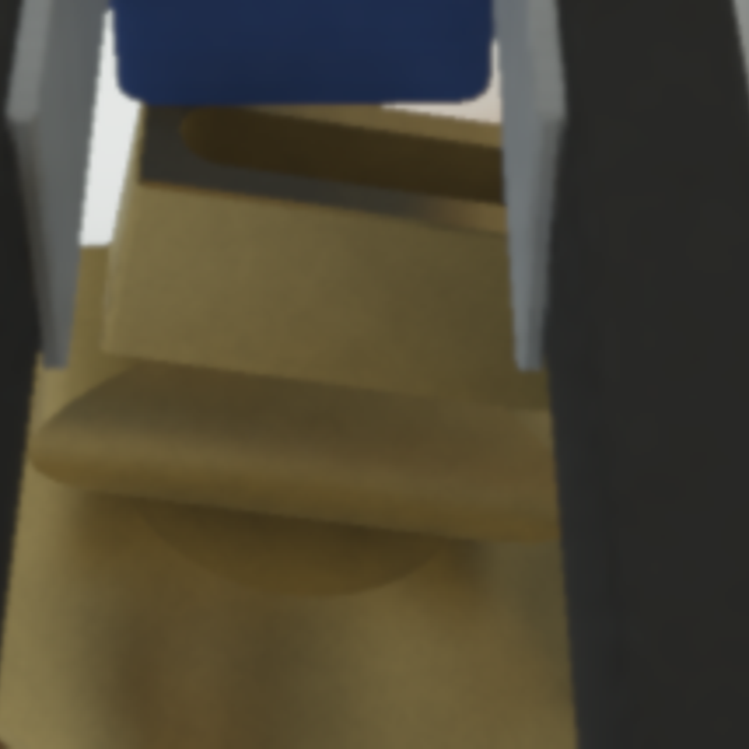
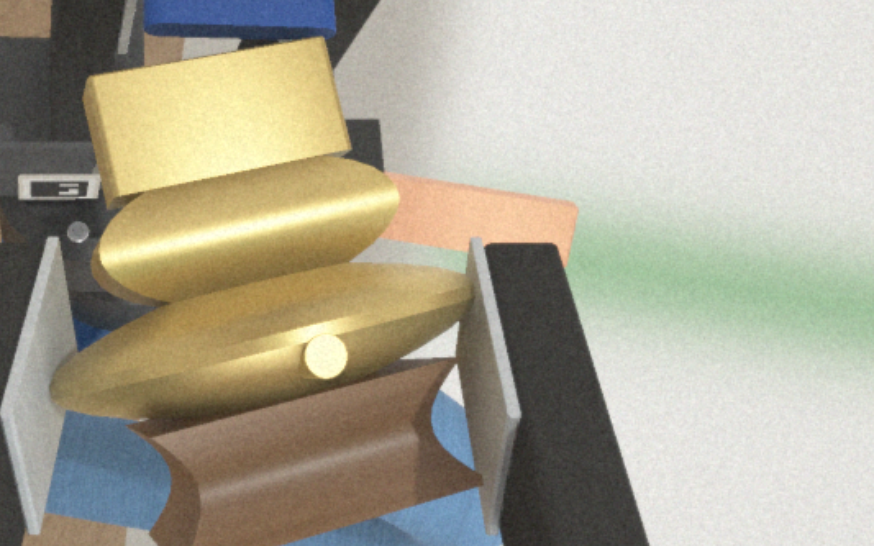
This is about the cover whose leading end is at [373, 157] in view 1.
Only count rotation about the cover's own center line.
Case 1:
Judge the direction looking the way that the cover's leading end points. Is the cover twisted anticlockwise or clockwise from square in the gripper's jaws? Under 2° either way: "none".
clockwise

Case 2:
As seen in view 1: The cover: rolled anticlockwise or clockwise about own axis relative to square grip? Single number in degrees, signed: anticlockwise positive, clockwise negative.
+14

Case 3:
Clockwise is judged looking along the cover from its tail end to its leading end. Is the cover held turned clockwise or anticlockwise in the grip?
clockwise

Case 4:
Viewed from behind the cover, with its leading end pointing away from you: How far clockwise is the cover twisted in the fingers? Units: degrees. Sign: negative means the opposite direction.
+14
